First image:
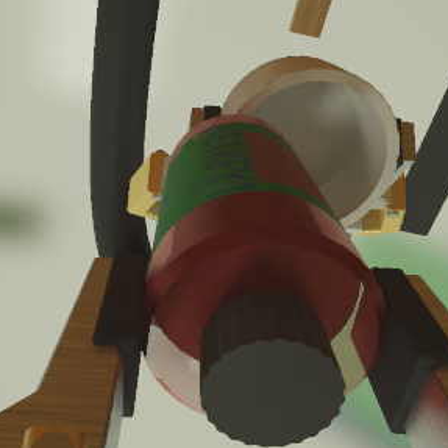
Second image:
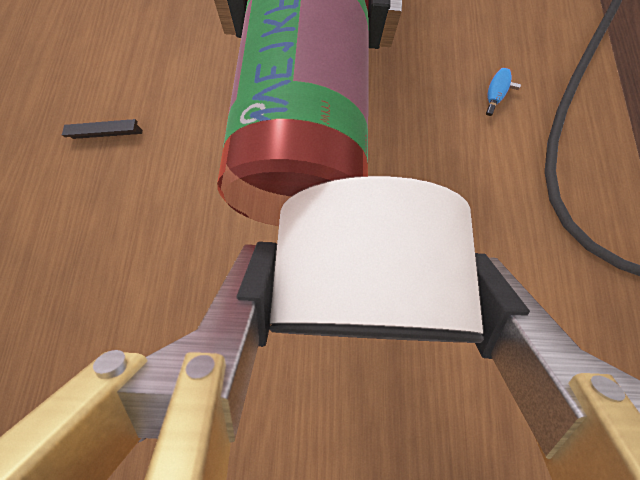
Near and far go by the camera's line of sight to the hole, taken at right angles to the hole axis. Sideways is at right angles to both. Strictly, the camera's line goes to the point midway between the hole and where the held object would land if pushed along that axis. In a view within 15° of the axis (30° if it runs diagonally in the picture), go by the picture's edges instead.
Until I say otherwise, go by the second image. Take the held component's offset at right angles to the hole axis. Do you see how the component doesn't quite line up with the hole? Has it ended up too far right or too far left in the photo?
It's ended up too far left.

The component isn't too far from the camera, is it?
No, it isn't.

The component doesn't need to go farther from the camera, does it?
Yes, it does.
